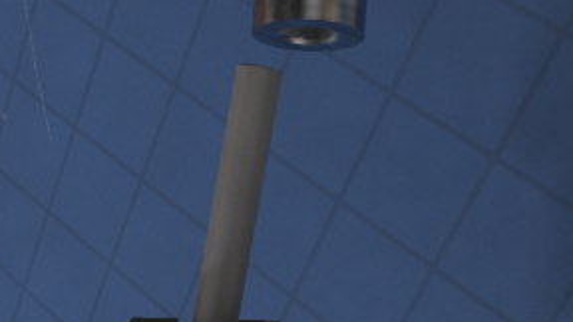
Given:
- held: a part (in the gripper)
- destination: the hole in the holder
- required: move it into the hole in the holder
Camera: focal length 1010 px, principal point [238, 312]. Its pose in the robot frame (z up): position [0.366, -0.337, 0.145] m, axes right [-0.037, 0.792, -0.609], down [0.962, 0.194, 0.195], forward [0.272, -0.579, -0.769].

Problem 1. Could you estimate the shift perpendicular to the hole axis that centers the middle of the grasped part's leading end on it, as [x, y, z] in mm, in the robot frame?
[-1.0, 6.6, -0.2]
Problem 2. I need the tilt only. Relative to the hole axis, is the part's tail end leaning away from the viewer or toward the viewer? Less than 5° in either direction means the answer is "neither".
away
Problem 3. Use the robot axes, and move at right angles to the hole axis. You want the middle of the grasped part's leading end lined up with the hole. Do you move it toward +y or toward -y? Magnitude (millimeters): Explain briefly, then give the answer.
Move to the right ≈ 5.5 mm, along [0.01, 0.82, -0.57]
Move away from the viewer ≈ -3.8 mm, along [0.28, -0.55, -0.79]
y: 5.5 × 0.82 + -3.8 × -0.55 = 6.6 mm
Final answer: +y, 6.6 mm
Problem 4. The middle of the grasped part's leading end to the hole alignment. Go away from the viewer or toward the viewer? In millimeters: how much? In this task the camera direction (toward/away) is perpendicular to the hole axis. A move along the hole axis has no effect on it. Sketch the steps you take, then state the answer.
Leading end at [260, 68], hole at [308, 36]
Gap along the axis ≈ 3.1 mm
Pushed straight in, it lands at [262, 42]
Its miss has a component of 8.7 px away from the viewer
Scale that way ≈ 2.32 px/mm
Offset = 8.7 / 2.32 = 3.8 mm
Final answer: toward, 3.8 mm
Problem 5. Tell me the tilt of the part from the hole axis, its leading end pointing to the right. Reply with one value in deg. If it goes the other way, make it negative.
7
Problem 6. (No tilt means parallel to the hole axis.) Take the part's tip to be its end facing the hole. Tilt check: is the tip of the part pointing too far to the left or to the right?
right
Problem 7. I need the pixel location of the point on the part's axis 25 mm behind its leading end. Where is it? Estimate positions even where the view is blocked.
[224, 269]
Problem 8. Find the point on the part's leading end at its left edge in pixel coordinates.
[237, 64]
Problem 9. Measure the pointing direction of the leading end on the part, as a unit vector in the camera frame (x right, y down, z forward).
[0.18, -0.98, -0.11]
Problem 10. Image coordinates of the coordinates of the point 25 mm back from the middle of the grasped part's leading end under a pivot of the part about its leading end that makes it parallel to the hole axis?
[250, 272]
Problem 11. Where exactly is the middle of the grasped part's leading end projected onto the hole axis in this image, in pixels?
[306, 62]
